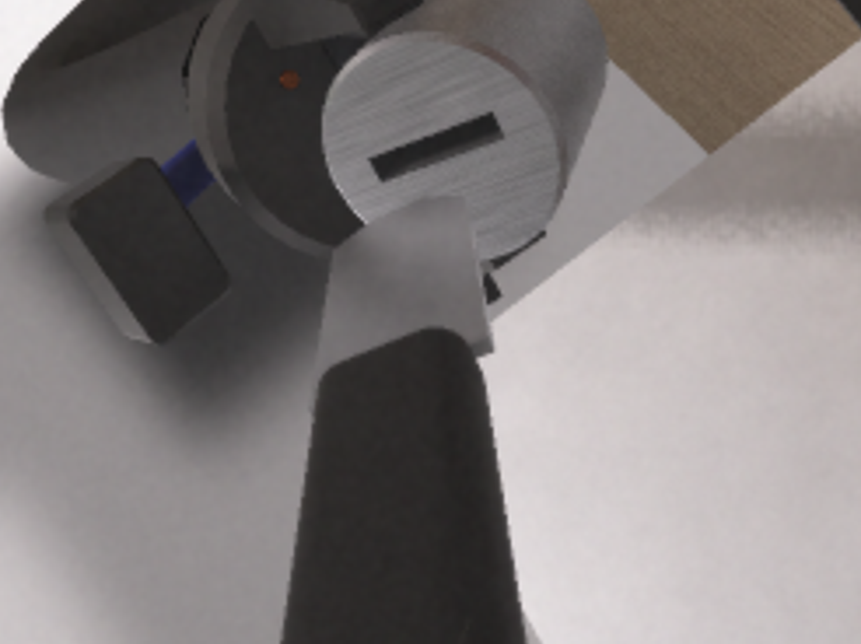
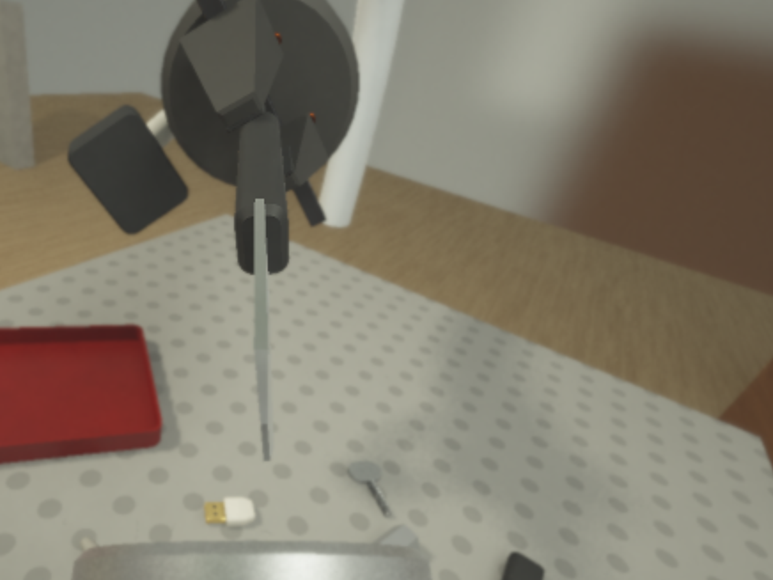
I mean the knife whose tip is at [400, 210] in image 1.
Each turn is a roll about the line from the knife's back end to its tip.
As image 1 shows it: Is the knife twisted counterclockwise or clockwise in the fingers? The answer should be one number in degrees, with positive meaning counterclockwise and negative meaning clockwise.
24

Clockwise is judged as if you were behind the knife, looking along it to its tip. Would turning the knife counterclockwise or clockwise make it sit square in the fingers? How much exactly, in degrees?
Clockwise, 24 deg
